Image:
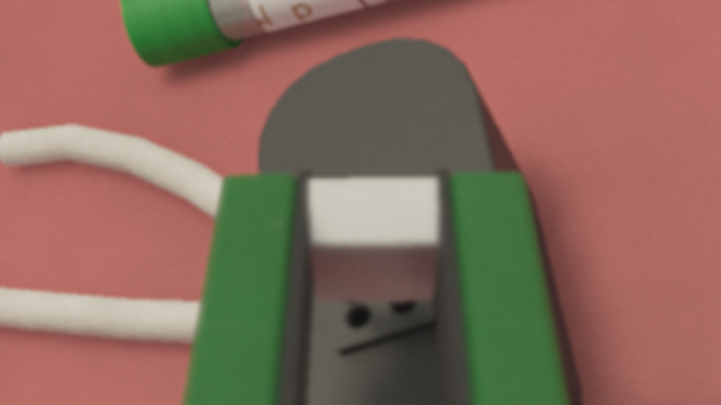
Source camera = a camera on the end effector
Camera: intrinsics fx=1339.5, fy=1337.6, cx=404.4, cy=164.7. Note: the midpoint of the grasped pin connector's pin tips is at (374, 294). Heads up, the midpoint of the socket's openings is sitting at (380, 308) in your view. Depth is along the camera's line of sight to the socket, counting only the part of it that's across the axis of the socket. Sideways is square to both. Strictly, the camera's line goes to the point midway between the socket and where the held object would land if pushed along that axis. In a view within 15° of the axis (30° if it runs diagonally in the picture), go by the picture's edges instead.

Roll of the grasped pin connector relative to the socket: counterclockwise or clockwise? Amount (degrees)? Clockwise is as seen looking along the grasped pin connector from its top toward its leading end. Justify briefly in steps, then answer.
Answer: Across its leading end, its midline runs from (341, 294) to (408, 294)
Matched to the socket, that would run from (341, 300) to (407, 288)
So it's rolled about 10° clockwise
Answer: Clockwise, 10 deg

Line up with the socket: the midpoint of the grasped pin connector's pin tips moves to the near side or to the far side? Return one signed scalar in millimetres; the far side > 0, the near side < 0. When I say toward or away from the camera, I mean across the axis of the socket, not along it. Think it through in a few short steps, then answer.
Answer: Leading end at (374, 294), socket at (380, 308)
Gap along the axis ≈ 3.5 mm
Pushed straight in, it lands at (386, 309)
Its miss has a component of 4.6 px to the near side
Scale that way ≈ 7.86 px/mm
Offset = 4.6 / 7.86 = 0.6 mm
Answer: 0.6

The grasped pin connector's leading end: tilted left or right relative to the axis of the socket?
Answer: Left

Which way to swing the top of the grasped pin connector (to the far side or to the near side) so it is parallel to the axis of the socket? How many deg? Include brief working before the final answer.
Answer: Leading end at (374, 294)
20 mm back along its center line: (374, 229)
If it were straight, that would be at (296, 197)
The difference has a component of 62.1 px to the near side
At about 8.62 px/mm, that's 62.1 / 8.62 = 7.2 mm
Its top leans asin(7.2 / 20) = 21° that way, so its leading end points to the far side
Answer: Far side, 21 deg
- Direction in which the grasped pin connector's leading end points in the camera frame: [-0.02, 0.38, 0.92]
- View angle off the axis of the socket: 34 deg
